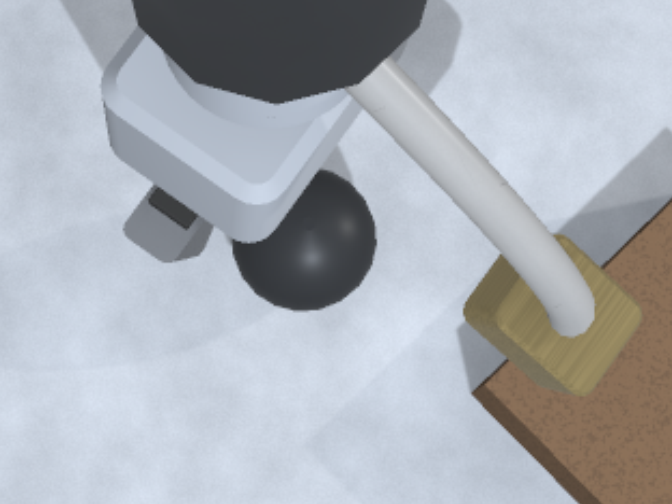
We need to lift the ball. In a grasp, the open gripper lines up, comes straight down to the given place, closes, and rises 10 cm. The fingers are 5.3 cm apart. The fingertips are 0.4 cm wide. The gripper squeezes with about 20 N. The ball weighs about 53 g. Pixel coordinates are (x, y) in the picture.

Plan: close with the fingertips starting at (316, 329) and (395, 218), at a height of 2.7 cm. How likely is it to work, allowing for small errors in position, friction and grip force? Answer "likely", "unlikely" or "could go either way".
unlikely
